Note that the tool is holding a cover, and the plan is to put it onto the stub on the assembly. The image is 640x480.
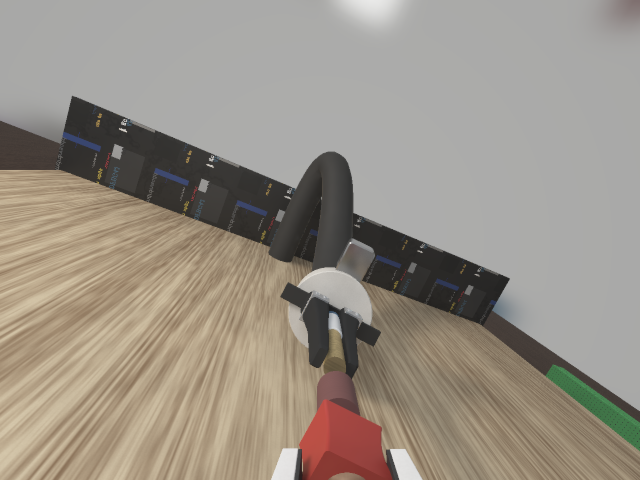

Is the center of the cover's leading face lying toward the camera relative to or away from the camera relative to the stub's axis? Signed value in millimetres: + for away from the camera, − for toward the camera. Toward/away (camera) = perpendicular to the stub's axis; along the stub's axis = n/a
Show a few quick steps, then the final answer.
Leading end at x=335, y=388, stub at x=334, y=368
Gap along the axis ≈ 10.7 mm
Pushed straight on, it lands at x=334, y=378
Its miss has a component of 10.2 px away from the camera
Scale that way ≈ 1.87 px/mm
Offset = 10.2 / 1.87 = 5.5 mm
=> 5.5

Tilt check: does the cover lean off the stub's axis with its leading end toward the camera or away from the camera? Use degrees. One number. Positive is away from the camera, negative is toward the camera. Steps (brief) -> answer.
If it were straight, the cover would be seen about 27° from end-on
It's seen about 33° from end-on
Its rear end leans 33 - 27 = 6° away from the camera, so its leading end points toward the camera
=> -6
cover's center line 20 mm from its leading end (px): x=338, y=416
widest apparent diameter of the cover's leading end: 37 px
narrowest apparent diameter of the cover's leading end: 35 px
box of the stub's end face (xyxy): [323, 356, 346, 379]
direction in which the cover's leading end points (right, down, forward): [0.00, -0.09, 1.00]
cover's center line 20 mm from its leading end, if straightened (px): x=337, y=412
